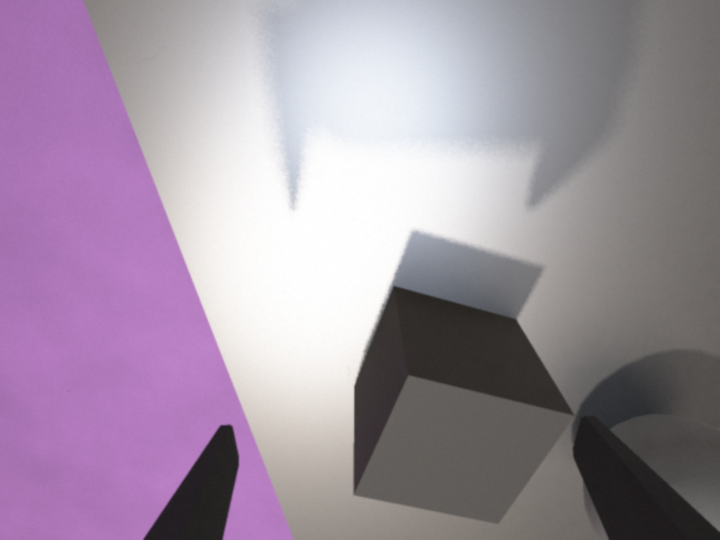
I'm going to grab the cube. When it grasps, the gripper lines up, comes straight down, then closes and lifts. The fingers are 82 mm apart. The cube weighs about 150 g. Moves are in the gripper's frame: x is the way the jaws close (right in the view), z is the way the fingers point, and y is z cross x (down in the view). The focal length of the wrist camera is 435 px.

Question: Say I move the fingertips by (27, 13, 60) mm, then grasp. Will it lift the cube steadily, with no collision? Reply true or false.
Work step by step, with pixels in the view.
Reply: Open fingertips: (351, 338) and (567, 333)
Their height above the table: 19 mm
Way in: clear.
The fingers overlap it by 36 mm from their tips.
Width at the pads: 60 mm
Once gripped, the pads press on it about 10° from head-on.
Weight: about 150 g
Center of mass: (443, 398), 24 mm horizontally from the middle of where it's gripped
The pads can hold that.
Answer: true
